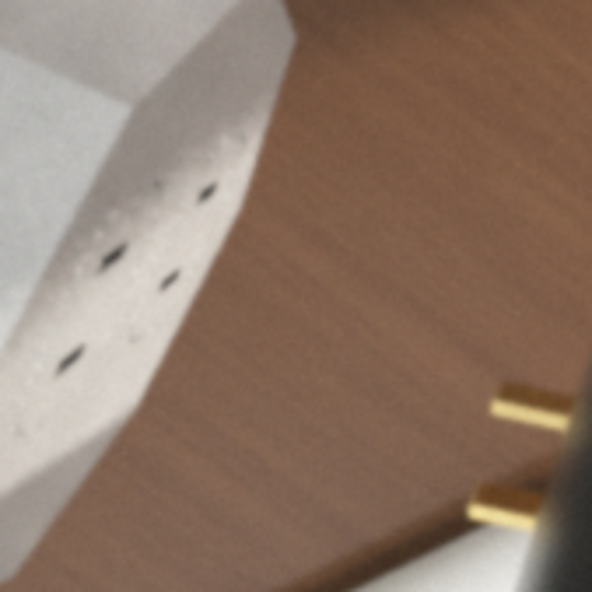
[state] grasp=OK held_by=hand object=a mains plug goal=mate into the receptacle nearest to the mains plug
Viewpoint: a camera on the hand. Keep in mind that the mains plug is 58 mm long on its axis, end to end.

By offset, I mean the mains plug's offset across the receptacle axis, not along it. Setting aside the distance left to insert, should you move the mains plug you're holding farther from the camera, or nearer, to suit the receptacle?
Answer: Farther
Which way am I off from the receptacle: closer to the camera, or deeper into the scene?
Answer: Closer to the camera.
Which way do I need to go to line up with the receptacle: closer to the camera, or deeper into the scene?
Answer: Deeper into the scene.
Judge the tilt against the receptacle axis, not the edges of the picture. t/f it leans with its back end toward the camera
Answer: true
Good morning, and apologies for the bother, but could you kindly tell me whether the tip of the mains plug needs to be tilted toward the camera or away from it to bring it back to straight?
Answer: Toward
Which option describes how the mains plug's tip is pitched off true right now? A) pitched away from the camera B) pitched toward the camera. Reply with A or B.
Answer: A
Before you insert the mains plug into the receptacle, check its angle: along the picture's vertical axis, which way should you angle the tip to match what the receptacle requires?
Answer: Up
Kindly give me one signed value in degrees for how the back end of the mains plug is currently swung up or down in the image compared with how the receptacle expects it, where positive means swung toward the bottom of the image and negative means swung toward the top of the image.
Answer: -10.6°
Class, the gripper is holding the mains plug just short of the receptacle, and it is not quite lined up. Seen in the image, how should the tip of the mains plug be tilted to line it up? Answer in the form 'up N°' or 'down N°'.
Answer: up 10.6°
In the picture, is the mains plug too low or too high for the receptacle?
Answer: It's too high in the picture.
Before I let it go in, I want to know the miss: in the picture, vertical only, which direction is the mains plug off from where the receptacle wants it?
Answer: Up
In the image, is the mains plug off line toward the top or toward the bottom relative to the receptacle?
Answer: Toward the top
